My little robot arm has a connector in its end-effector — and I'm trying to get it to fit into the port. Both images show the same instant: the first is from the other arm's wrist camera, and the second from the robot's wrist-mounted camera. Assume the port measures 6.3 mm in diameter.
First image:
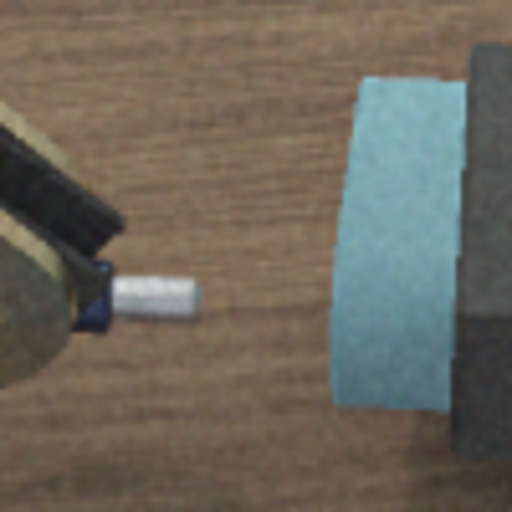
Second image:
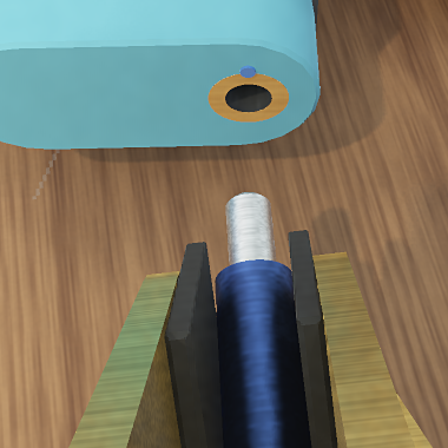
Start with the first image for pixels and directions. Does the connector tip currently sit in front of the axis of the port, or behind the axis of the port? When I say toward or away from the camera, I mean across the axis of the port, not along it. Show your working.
The first image: tip at (200, 303), port at (338, 319)
The second image: tip at (247, 201), port at (248, 98)
Let g be the gap along the axis, d the offset away from the first image's camera, and s the offset downward in the first image
s ≈ -1.1 mm
In the first image it looks 16.6 mm out along the axis: 1.0 g - 0.08 d = 16.6
In the second image it looks -0.3 mm across the axis (right is positive): -0.7 d + 0.72 s = -0.3
Solving: g = 16.5 mm, d = -0.7 mm
Answer: In front

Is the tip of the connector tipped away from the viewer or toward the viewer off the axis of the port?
Away
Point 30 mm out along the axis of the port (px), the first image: (92, 306)
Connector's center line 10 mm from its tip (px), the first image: (117, 298)
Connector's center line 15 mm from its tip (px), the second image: (256, 311)
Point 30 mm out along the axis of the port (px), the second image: (252, 307)
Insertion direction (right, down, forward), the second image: [-0.02, -0.82, 0.57]
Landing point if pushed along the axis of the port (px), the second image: (245, 92)
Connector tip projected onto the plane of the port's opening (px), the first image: (338, 310)

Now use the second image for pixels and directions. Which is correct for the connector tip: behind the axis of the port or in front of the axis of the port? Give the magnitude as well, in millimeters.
In front, 1.3 mm

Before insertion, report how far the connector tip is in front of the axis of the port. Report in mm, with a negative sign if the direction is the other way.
+1.3
